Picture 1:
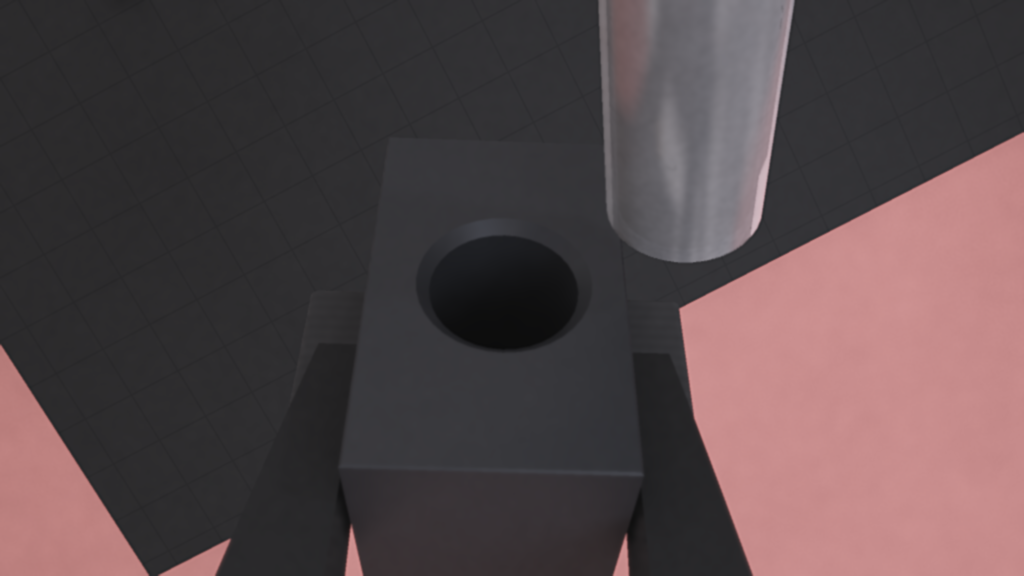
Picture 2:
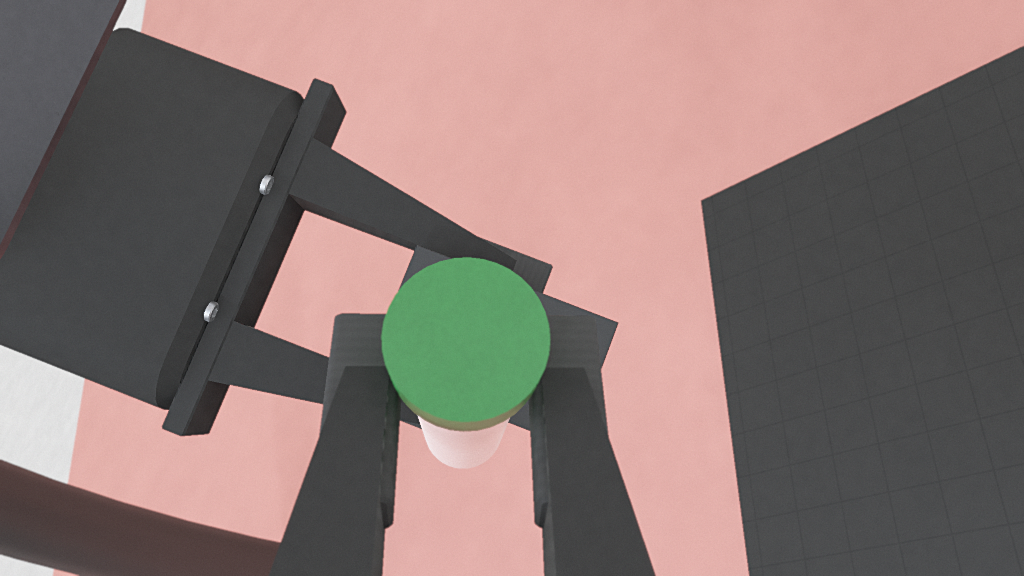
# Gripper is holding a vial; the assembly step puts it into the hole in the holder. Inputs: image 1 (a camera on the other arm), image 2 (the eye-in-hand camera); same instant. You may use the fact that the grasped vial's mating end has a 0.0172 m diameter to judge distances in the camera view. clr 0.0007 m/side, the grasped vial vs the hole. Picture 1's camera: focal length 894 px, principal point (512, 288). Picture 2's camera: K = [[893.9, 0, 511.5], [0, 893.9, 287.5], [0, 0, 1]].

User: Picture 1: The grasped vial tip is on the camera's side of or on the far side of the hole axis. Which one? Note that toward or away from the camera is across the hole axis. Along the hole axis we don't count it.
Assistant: far side
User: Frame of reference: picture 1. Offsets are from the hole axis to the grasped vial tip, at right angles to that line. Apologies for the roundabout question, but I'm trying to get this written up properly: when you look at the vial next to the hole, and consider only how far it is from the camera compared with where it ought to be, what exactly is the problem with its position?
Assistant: It's too far from the camera
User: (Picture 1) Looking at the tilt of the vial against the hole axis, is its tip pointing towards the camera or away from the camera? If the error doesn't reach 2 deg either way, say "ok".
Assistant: away
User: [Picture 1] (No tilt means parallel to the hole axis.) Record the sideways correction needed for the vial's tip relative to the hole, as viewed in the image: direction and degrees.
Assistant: Left, 8°
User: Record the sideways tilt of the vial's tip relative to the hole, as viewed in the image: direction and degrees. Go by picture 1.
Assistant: Right, 8°
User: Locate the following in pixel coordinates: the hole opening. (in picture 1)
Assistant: (504, 281)
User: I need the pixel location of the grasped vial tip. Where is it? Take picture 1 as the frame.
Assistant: (683, 210)
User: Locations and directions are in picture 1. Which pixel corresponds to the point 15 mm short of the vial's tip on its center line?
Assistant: (688, 107)
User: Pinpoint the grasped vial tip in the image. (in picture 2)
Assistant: (463, 429)
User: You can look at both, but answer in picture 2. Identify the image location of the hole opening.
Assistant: (491, 348)
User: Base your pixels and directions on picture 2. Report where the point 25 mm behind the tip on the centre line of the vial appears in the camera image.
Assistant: (463, 414)
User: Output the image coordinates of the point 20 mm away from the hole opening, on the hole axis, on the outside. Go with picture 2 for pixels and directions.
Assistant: (491, 341)
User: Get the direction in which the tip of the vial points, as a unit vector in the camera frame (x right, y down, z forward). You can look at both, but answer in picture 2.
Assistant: [-0.06, 0.27, 0.96]
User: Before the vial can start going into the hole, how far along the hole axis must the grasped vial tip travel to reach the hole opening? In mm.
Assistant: 12 mm
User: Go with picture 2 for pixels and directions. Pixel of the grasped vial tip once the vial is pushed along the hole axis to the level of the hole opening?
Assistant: (465, 428)
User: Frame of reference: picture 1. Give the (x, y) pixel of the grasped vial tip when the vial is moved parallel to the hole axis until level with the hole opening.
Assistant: (665, 279)
